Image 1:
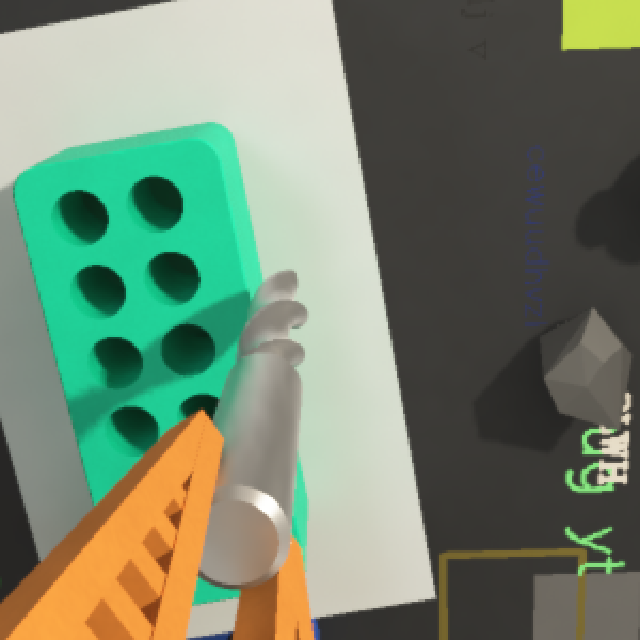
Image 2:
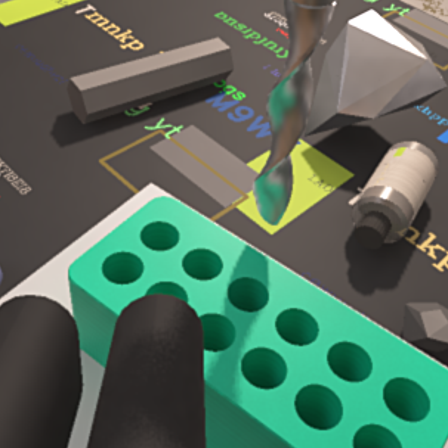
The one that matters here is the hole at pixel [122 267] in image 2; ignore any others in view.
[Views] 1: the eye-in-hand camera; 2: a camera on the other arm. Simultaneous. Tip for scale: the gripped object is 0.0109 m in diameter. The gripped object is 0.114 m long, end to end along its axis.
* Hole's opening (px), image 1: (80, 218)
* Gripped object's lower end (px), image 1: (282, 295)
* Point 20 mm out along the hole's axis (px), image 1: (56, 238)
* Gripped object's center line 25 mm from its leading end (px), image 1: (276, 325)
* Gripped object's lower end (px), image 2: (267, 212)
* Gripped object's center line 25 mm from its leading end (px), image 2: (281, 142)
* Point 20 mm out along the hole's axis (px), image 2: (121, 217)
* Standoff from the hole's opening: 7.5 mm
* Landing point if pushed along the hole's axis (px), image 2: (263, 230)
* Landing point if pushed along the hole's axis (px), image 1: (283, 286)
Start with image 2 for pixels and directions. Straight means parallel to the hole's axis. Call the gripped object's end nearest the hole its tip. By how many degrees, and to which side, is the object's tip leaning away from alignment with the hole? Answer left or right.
1.6 degrees, right
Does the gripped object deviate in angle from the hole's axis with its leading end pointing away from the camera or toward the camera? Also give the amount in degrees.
1.5 degrees toward
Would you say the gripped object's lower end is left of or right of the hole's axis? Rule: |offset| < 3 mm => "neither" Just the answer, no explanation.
Right
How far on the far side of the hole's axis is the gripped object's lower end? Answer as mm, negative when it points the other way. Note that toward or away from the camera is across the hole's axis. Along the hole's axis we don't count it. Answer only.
19.8
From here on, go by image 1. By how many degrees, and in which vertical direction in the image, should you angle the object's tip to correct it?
2.2° up
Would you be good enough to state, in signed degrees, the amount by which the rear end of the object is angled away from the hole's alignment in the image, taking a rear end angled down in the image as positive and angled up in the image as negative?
-2.2°
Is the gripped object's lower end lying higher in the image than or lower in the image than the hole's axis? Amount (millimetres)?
13.8 mm lower
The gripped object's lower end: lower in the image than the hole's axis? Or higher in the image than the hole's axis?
Lower
